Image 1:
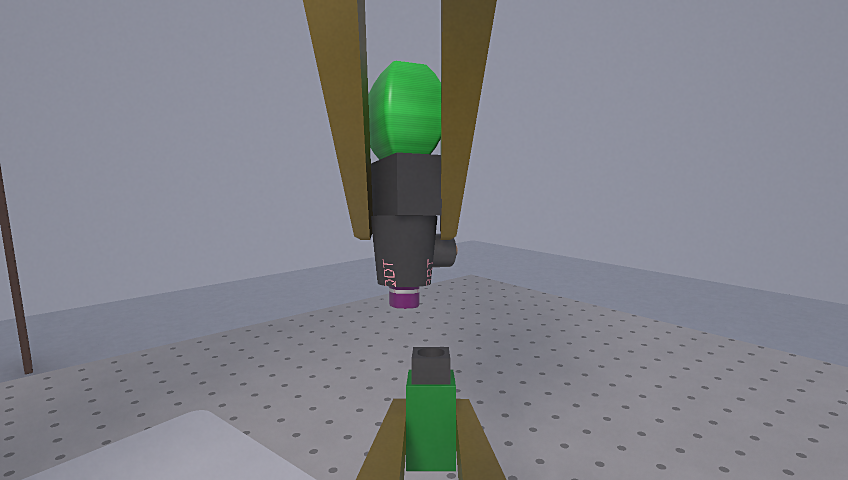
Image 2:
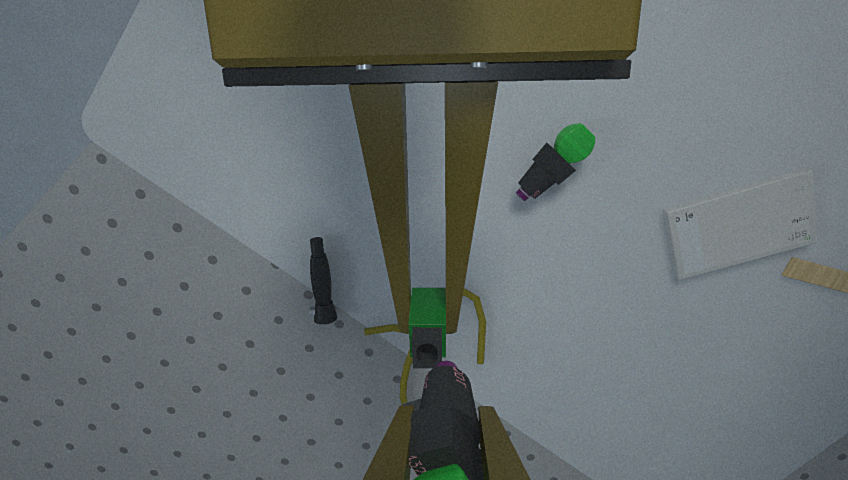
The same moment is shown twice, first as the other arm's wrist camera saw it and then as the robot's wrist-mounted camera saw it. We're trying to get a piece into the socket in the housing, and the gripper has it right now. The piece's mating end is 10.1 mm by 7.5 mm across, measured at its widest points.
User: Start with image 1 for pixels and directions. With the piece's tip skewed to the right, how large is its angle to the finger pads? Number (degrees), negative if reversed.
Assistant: 0

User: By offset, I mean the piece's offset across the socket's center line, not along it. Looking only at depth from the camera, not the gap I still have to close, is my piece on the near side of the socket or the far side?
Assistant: It's on the near side.

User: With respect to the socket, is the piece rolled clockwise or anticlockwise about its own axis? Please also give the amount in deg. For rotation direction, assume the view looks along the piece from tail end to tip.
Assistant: anticlockwise, 23 degrees

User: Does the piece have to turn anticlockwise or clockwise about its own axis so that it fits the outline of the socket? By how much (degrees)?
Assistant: clockwise, 23 degrees

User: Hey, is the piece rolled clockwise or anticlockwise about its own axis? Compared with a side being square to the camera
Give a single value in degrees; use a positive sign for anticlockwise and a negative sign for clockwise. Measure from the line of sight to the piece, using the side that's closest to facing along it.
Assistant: +20

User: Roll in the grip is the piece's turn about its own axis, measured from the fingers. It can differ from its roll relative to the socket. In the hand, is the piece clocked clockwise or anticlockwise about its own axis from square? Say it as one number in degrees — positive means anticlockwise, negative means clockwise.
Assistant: +23
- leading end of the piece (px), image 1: [404, 305]
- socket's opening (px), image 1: [430, 352]
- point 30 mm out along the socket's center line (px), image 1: [430, 249]
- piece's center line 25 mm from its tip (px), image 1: [403, 215]
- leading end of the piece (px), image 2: [447, 371]
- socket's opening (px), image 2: [427, 354]
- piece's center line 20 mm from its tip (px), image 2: [448, 419]
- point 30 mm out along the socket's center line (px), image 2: [424, 421]
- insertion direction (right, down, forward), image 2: [0.03, -0.49, 0.87]
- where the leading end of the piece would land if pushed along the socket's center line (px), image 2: [447, 342]
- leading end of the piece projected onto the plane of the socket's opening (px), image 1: [404, 357]

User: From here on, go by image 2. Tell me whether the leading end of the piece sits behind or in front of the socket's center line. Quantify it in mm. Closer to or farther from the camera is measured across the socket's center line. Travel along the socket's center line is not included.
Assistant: in front, 6.0 mm

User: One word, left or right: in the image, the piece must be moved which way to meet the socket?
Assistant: left

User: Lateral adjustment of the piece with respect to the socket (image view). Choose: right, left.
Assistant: Left
